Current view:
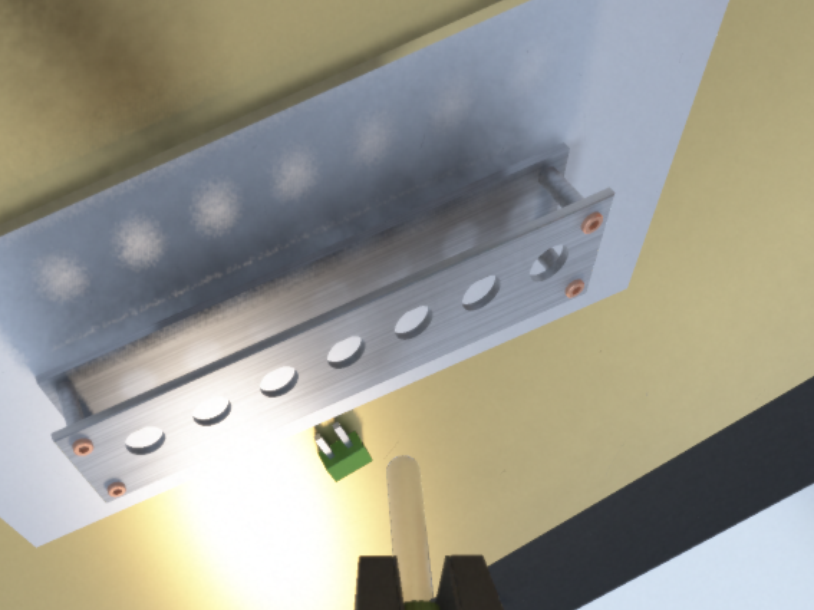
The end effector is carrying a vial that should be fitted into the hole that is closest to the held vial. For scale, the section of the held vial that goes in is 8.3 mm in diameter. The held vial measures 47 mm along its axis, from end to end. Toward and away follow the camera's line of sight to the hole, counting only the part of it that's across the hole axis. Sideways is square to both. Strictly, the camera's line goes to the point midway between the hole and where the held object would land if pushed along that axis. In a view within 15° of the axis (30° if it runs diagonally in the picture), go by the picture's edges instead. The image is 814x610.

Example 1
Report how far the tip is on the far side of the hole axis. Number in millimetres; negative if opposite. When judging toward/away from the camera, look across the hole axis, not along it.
3
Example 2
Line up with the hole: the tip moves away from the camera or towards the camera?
Towards
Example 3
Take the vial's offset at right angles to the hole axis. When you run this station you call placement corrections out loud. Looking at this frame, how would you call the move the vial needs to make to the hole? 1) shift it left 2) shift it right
2
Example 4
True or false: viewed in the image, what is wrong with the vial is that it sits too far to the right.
False
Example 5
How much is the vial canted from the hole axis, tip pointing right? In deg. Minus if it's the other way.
20
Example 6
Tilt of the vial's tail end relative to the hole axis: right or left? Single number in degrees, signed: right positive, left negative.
-20
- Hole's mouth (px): (346,352)
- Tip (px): (402,458)
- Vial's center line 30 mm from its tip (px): (411,566)
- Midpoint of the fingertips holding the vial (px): (415,588)
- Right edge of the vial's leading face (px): (409,456)
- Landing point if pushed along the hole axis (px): (346,362)
